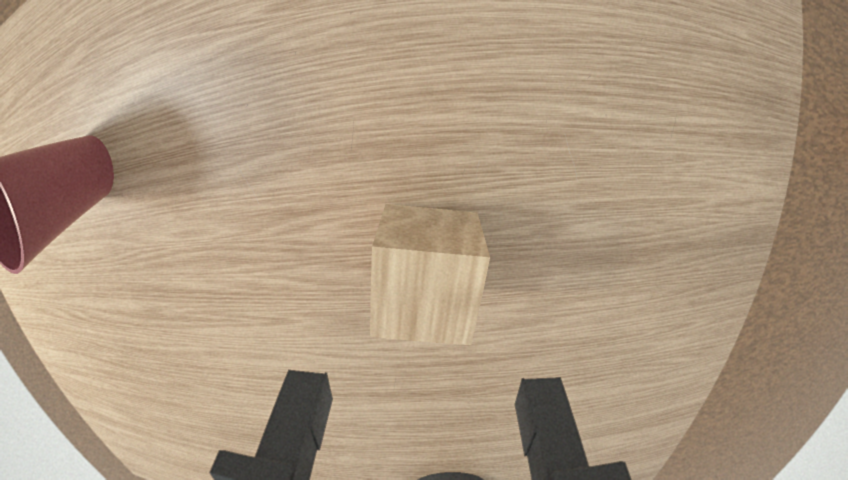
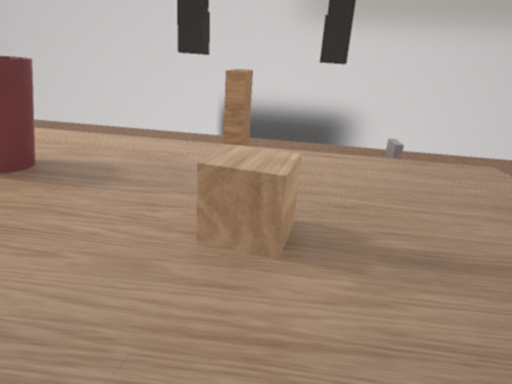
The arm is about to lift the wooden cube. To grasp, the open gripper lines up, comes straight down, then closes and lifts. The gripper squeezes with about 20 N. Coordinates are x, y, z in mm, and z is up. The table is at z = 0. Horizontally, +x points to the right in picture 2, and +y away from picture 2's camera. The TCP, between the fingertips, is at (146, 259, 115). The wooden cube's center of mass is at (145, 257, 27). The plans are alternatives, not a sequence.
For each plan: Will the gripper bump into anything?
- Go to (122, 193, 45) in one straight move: No
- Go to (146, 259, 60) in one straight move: No
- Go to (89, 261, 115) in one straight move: No
